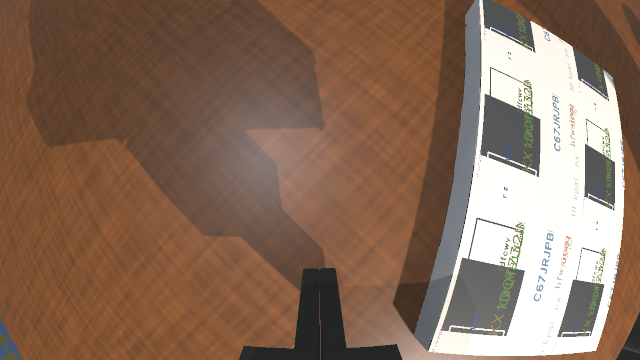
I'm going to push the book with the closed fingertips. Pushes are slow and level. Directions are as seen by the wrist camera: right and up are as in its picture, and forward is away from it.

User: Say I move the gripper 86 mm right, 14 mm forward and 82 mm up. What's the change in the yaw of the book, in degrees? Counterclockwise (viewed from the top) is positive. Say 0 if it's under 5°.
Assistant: -13

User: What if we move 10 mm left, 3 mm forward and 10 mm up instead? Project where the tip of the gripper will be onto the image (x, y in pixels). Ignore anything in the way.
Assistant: (296, 260)

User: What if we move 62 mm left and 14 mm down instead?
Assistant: (184, 303)

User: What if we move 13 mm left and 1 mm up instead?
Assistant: (287, 281)

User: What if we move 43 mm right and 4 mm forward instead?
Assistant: (417, 277)
